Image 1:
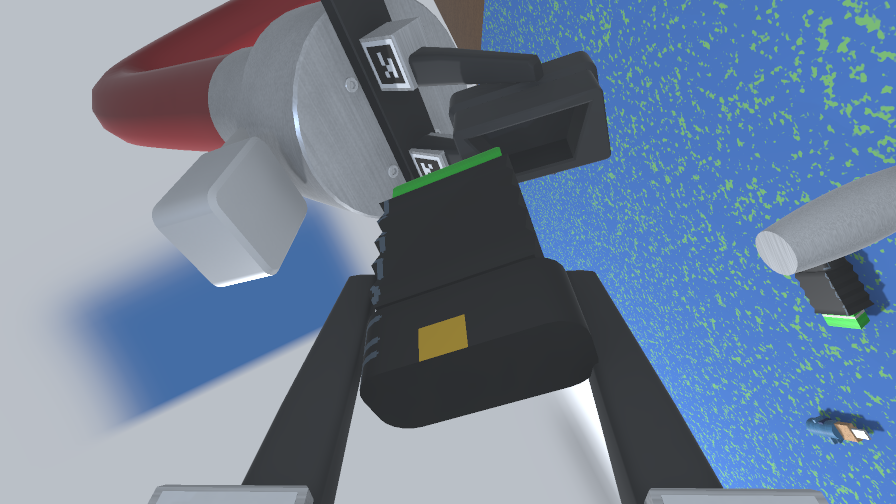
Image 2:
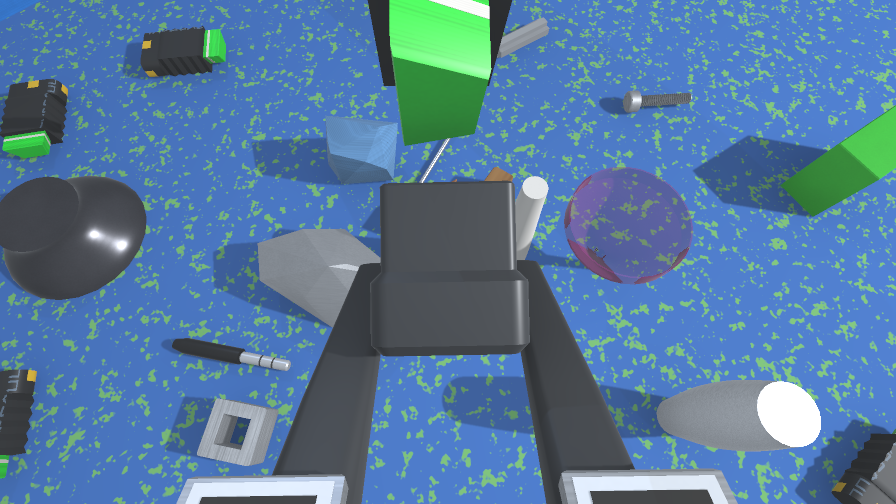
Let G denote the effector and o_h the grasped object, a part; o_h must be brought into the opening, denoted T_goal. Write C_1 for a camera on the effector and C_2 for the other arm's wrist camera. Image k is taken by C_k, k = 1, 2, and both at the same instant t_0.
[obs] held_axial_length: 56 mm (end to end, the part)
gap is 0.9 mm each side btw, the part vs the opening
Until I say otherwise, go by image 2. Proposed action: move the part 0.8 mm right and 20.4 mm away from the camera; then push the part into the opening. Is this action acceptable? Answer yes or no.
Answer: No. Swing the part's back end 5.4° toward the camera, pivoting on its tip. Turn it 2.9° clockwise, as seen from its back end. Then make that move, and guide it straight in.
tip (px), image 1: (453, 185)
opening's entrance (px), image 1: (532, 146)
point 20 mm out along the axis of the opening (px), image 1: (542, 189)
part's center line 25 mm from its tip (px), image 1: (461, 248)
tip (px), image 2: (440, 110)
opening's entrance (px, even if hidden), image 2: (447, 201)
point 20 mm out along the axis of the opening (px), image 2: (445, 92)
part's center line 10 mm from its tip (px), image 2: (439, 42)
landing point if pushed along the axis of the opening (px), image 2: (441, 178)
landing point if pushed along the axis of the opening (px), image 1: (454, 166)
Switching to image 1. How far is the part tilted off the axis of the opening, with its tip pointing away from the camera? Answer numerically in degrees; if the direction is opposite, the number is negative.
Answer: +1.2
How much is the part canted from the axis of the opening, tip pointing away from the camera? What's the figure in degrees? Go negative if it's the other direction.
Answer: +1.2
